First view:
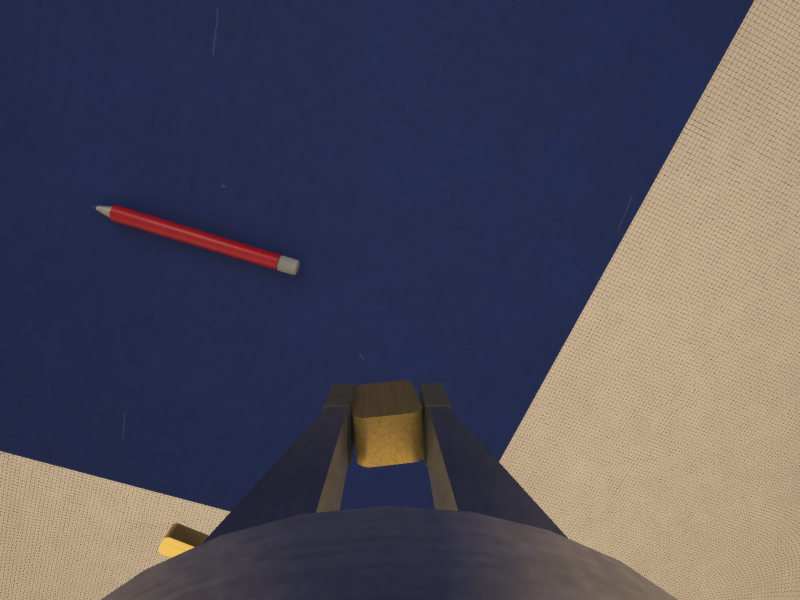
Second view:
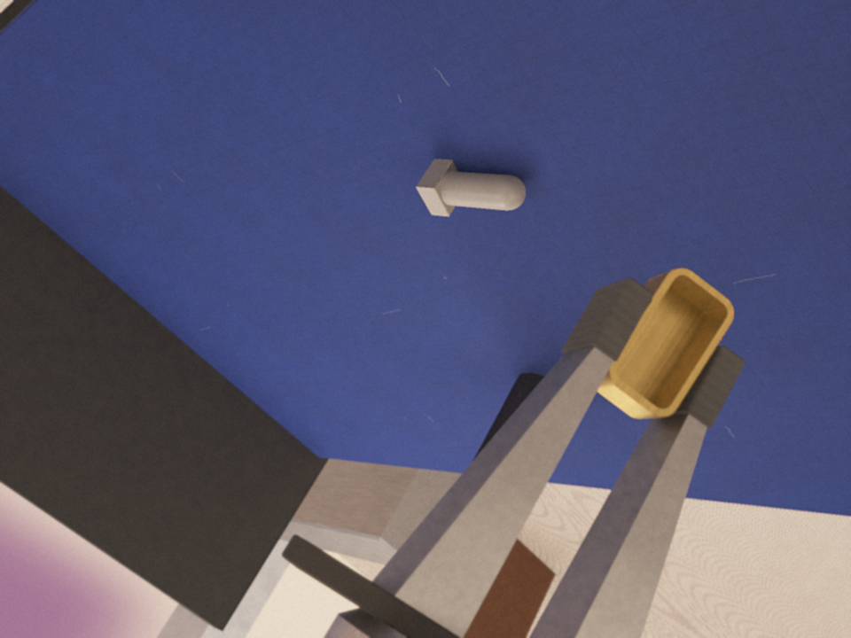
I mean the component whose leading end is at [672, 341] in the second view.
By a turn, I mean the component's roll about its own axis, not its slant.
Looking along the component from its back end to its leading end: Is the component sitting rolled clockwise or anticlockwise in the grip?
anticlockwise

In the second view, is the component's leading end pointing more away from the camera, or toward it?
toward

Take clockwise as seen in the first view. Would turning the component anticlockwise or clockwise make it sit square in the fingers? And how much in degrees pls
clockwise, 3°

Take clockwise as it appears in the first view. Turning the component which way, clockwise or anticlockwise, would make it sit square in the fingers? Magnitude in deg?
clockwise, 3°
